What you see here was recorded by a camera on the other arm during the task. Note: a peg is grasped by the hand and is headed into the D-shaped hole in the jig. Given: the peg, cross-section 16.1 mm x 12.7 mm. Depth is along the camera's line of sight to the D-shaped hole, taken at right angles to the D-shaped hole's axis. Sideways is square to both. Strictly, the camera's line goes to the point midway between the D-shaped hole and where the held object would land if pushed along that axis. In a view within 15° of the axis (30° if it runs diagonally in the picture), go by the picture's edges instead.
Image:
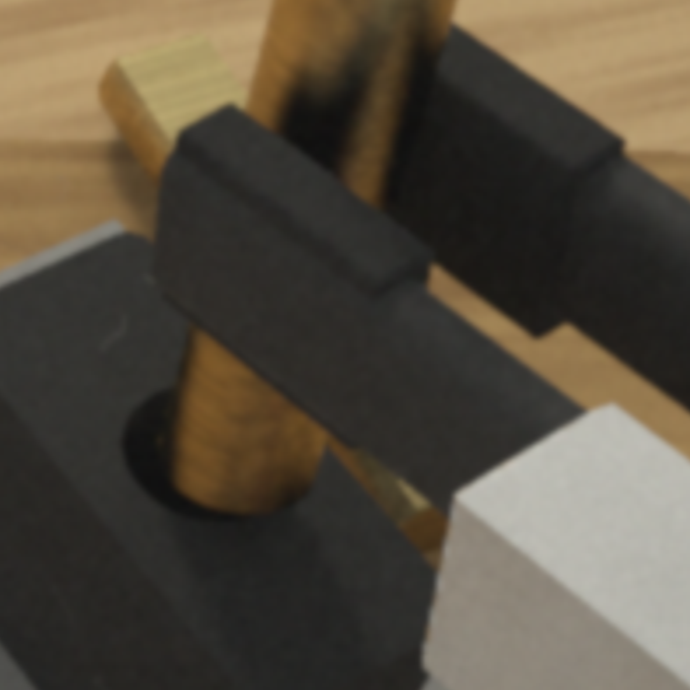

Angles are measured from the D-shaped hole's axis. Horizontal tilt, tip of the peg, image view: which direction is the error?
Right
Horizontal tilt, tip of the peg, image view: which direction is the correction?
Left
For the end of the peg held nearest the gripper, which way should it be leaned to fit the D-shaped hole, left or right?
right
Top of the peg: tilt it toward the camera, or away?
Toward
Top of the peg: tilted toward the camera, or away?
Away
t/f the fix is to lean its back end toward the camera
true
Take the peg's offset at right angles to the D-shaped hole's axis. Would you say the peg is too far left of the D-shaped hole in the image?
No
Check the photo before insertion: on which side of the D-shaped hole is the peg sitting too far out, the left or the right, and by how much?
The right, 3.3 mm
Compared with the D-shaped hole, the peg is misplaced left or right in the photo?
Right
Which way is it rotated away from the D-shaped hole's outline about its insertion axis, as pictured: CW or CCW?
CCW
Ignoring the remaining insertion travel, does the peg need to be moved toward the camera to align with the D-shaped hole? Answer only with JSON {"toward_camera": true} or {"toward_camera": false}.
{"toward_camera": false}
